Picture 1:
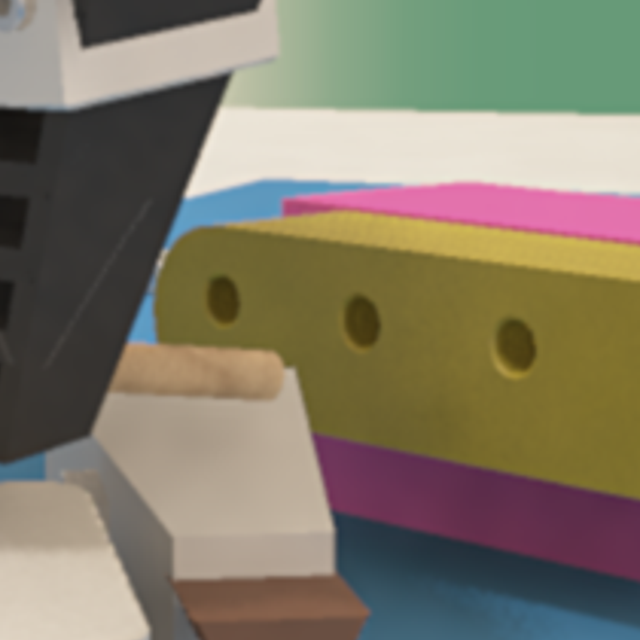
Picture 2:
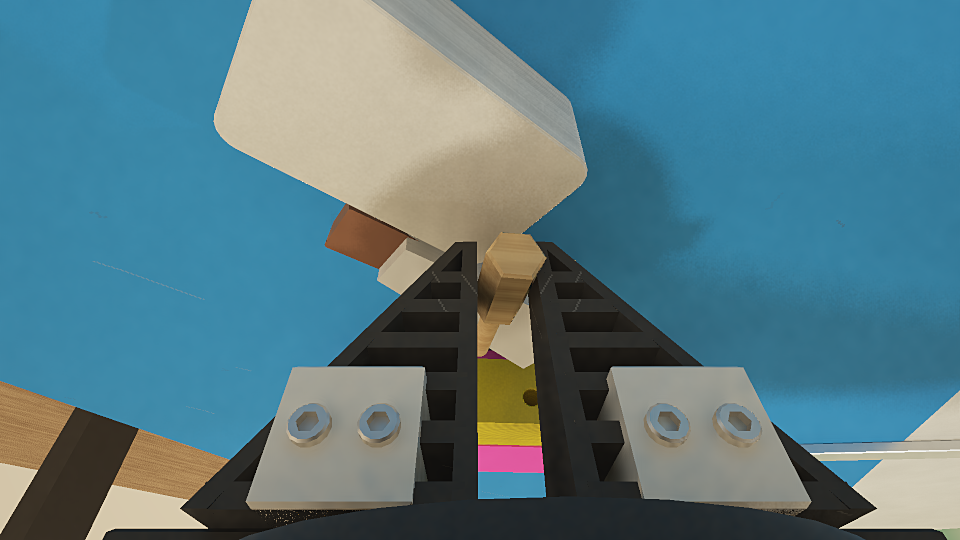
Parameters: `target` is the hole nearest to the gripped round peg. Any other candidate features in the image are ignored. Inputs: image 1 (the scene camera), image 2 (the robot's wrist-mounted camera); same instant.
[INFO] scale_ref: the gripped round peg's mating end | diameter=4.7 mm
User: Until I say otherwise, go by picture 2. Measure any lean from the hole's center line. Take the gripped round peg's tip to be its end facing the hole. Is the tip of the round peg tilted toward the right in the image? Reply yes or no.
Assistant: no

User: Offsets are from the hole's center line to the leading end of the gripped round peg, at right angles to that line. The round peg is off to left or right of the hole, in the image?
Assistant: Right

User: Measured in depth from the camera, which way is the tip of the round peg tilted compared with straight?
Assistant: Away from the camera

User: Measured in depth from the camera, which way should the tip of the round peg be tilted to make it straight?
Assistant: Toward the camera

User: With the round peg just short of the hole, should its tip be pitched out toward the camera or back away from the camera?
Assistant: Out toward the camera
